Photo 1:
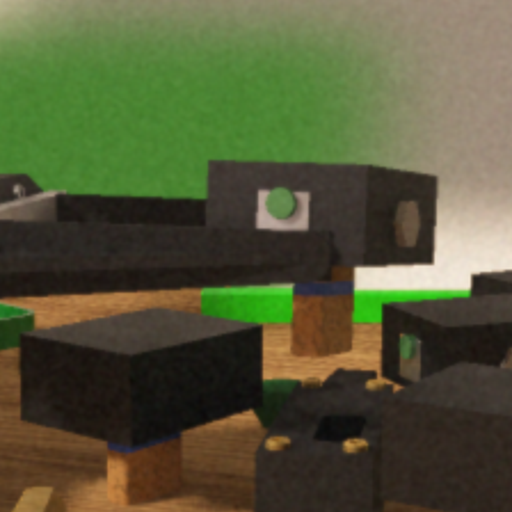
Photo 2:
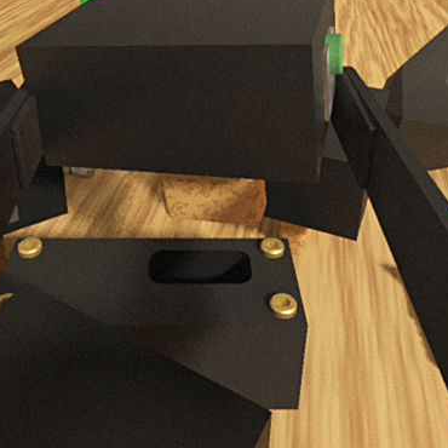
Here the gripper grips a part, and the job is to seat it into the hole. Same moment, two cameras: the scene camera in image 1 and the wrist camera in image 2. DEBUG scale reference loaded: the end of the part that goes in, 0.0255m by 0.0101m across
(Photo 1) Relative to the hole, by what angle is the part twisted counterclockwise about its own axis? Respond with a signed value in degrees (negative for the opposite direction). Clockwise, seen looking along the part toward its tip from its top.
-17.2

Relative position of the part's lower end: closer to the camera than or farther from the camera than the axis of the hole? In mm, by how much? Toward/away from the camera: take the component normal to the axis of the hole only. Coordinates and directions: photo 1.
closer, 3.3 mm

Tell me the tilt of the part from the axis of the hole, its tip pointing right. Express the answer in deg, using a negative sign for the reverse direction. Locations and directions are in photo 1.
-1.3

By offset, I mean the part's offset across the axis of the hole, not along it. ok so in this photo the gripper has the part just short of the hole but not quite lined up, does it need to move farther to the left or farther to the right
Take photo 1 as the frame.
farther to the right

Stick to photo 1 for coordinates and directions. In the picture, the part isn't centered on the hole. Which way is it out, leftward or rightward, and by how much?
Leftward, 5.8 mm

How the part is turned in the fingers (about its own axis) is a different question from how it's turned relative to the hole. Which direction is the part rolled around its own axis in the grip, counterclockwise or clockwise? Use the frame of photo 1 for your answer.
clockwise

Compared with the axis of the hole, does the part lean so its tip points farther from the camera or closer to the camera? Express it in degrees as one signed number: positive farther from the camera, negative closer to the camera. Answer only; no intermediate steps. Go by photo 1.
-7.0

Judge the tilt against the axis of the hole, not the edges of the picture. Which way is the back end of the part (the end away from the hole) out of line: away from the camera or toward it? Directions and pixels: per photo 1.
Away from the camera

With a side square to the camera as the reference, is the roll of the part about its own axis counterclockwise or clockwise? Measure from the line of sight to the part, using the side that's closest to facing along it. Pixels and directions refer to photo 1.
clockwise
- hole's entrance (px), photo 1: (340, 427)
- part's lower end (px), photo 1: (322, 353)
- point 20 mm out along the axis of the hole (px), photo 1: (341, 362)
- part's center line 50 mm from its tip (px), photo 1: (328, 183)
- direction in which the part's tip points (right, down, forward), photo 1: [-0.04, 1.00, 0.02]
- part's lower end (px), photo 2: (215, 210)
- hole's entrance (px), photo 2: (200, 266)
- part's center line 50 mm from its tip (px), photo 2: (191, 25)
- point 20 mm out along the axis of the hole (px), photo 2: (200, 208)
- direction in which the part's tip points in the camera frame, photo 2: [0.12, 0.91, 0.40]
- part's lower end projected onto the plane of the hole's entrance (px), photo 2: (214, 280)
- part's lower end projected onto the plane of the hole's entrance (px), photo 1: (320, 430)

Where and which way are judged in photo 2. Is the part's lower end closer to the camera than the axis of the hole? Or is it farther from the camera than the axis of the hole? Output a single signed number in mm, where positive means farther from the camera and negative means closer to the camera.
-5.3

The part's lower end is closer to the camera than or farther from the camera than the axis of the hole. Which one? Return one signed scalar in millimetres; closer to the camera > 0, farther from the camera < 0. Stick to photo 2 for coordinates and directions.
5.3

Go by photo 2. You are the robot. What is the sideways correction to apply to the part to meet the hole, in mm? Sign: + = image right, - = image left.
-4.1 mm
